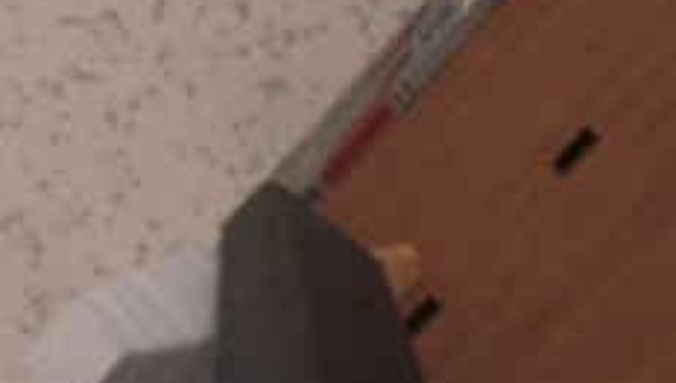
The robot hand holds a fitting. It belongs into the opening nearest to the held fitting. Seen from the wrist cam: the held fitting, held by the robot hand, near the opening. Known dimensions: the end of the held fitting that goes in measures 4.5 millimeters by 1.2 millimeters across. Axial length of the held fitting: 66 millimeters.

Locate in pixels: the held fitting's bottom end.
(400, 286)
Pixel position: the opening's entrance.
(418, 320)
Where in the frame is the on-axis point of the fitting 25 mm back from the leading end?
(314, 305)
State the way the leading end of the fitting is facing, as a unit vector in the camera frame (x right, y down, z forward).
[0.38, 0.12, 0.92]
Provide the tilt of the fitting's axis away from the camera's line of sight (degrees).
16°
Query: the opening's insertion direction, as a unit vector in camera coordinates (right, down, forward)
[0.17, -0.11, 0.98]
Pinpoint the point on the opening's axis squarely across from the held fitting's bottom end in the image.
(418, 324)
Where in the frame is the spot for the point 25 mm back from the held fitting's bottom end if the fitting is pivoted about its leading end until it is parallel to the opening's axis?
(382, 378)
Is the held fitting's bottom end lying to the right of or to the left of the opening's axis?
left
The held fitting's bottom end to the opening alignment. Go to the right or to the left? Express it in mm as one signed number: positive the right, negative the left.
2.2
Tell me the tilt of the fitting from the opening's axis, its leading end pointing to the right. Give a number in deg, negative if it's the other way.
14
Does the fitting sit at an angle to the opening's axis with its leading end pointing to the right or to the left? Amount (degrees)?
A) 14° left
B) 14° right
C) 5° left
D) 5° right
B
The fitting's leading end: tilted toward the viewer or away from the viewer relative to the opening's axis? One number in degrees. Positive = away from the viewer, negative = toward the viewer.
11
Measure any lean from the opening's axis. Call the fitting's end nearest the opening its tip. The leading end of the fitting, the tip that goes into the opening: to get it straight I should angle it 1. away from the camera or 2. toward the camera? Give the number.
2
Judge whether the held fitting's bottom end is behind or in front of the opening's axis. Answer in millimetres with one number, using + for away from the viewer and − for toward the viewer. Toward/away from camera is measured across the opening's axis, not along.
-3.3
